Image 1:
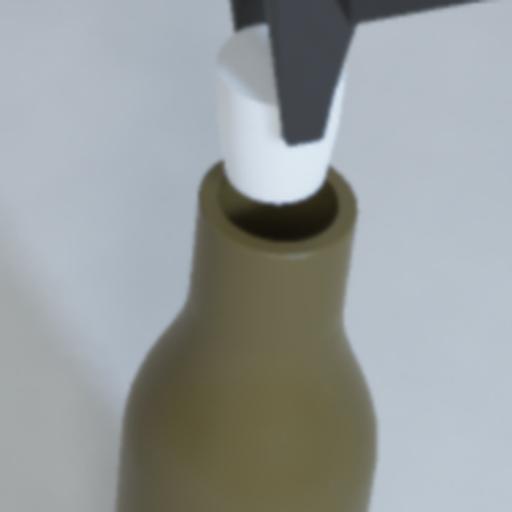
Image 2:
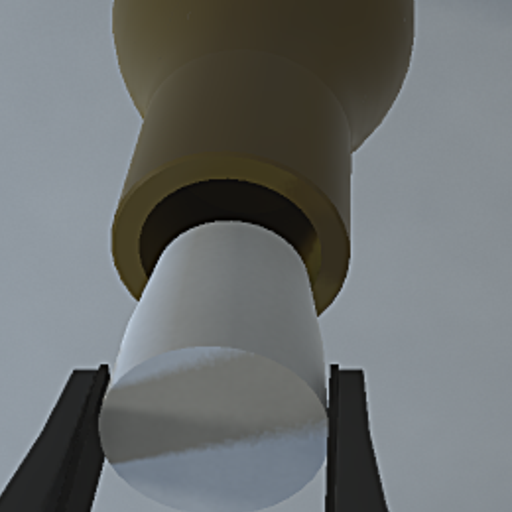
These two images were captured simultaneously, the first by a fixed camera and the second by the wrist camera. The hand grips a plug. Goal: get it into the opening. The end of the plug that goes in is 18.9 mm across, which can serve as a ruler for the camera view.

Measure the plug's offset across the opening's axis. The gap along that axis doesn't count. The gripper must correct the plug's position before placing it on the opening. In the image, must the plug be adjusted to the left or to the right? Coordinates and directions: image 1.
To the right
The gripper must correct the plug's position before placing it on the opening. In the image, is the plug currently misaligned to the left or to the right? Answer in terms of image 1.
To the left
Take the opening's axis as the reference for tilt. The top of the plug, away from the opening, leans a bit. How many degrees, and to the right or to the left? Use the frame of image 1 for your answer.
3° to the left
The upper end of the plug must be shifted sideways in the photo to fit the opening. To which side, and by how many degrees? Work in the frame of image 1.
Right, 3°
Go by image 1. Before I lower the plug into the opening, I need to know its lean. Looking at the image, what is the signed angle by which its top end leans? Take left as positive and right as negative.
3°
